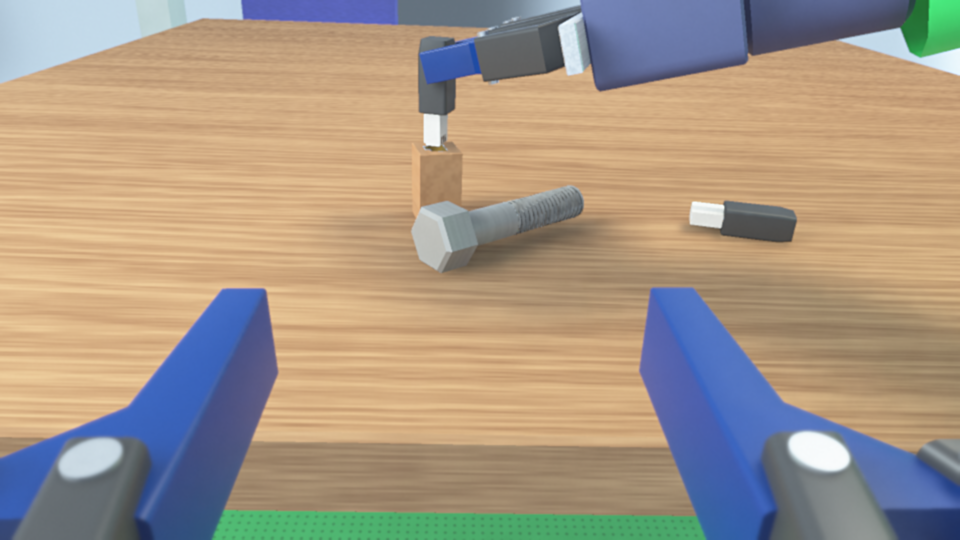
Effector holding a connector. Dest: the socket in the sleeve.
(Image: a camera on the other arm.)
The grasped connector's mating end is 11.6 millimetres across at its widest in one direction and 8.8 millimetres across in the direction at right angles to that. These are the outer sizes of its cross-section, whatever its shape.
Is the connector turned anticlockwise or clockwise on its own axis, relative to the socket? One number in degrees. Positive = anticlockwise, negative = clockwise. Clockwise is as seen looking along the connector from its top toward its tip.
-32
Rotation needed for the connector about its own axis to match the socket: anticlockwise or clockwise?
Anticlockwise
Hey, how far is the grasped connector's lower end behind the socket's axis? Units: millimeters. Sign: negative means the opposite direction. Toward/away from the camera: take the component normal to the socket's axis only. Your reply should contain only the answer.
0.0
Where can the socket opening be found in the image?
(436, 147)
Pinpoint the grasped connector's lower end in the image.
(436, 142)
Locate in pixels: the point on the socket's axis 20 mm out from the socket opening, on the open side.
(437, 105)
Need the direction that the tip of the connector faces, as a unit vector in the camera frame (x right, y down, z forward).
[-0.03, 0.90, 0.43]
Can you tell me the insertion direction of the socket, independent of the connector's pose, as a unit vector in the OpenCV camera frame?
[-0.04, 0.90, 0.44]
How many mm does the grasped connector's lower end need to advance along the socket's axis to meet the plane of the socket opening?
2.3 mm
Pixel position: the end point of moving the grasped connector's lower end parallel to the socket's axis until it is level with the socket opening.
(436, 147)
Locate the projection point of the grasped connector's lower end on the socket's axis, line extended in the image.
(436, 143)
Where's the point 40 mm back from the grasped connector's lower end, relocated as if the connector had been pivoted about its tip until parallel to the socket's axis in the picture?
(437, 55)
